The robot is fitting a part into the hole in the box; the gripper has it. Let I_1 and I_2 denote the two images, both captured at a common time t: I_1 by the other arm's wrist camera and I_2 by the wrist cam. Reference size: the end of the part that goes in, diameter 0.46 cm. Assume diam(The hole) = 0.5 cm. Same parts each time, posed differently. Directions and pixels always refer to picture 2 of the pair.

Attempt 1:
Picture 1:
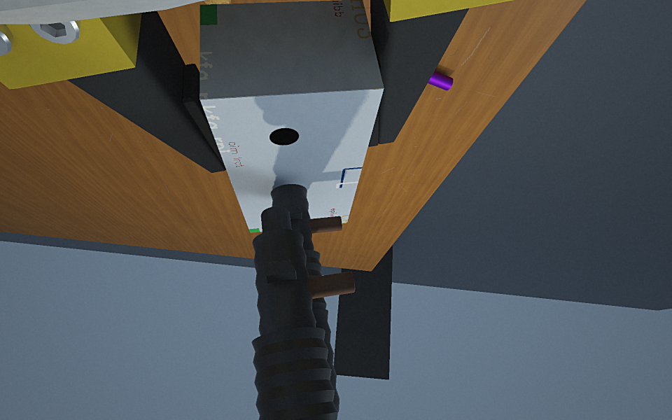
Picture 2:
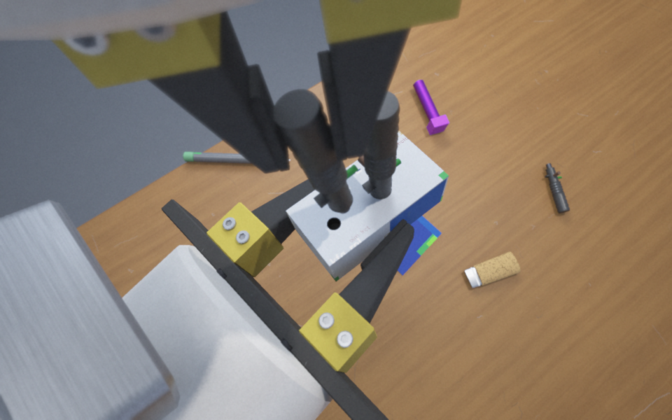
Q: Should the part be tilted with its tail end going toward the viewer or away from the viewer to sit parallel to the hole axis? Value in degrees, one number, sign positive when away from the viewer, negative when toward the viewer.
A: +1.0
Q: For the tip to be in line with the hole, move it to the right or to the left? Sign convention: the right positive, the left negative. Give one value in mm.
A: -4.3
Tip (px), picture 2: [343, 207]

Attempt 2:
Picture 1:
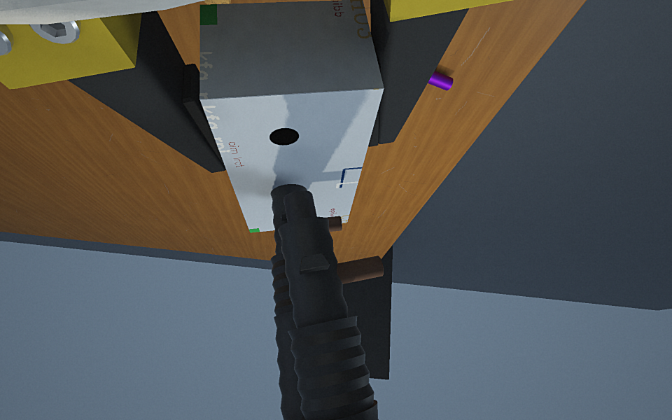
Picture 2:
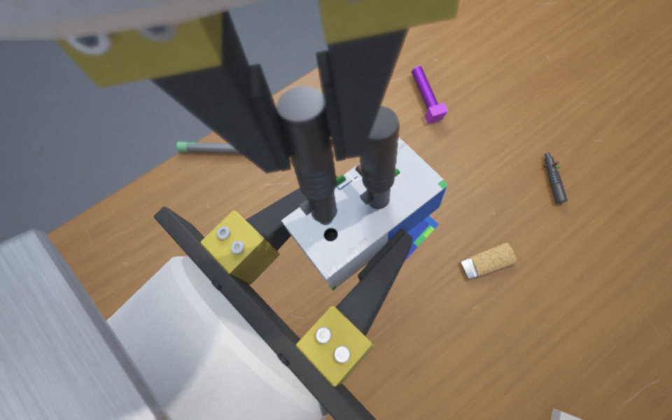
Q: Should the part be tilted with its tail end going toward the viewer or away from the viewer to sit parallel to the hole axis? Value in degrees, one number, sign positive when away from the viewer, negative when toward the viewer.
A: -6.0
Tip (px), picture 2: [325, 219]
